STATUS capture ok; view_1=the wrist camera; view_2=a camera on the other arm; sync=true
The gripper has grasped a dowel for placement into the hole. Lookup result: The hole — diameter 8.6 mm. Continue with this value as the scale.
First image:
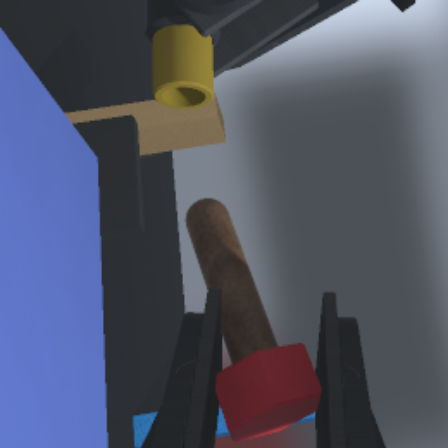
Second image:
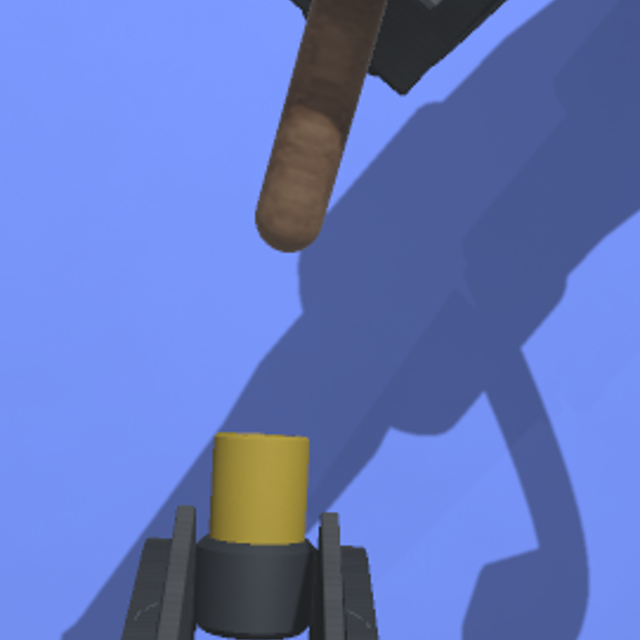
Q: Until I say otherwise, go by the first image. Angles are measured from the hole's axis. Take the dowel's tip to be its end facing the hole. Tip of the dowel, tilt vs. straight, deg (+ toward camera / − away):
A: -15°
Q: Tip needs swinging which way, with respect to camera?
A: Toward the camera.
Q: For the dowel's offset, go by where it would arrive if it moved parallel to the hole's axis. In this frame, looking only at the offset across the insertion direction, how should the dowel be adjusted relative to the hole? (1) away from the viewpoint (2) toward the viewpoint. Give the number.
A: 1
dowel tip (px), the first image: [201, 202]
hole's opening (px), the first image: [183, 97]
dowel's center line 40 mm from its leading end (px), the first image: [272, 403]
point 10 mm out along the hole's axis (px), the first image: [184, 143]
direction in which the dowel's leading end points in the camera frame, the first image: [-0.37, -0.81, 0.45]
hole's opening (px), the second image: [262, 434]
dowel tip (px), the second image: [279, 250]
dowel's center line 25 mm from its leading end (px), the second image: [339, 38]
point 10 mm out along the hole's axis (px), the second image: [266, 354]
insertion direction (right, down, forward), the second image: [-0.05, 1.00, 0.00]
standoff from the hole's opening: 22 mm
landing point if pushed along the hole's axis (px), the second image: [270, 436]
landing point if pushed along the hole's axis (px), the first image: [198, 94]
